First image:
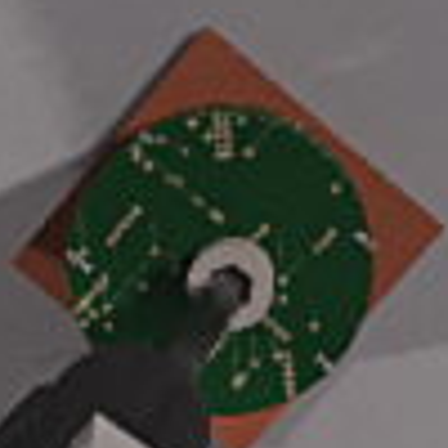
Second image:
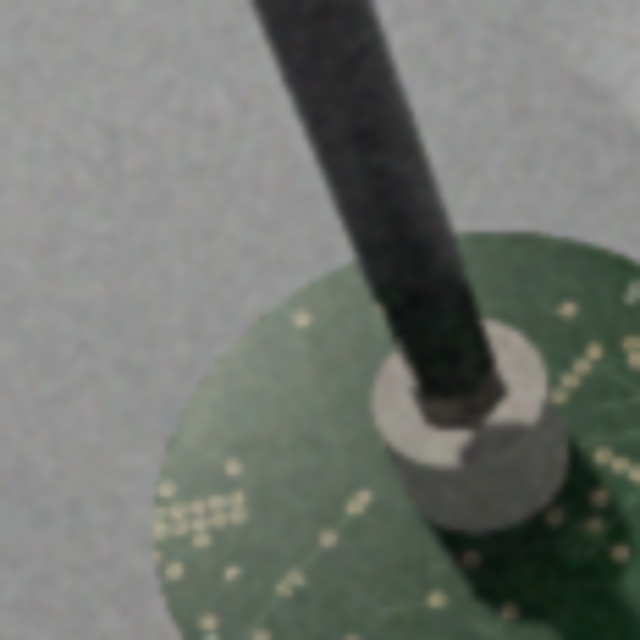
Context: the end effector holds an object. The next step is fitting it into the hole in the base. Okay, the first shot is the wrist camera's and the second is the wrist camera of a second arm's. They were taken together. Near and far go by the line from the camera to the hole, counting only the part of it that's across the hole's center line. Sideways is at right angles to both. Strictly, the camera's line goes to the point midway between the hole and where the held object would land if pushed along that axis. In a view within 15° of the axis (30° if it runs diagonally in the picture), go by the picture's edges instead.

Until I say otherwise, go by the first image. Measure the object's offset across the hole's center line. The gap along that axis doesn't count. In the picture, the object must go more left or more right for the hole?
More right
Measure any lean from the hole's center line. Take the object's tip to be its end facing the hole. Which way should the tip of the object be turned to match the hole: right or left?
Left
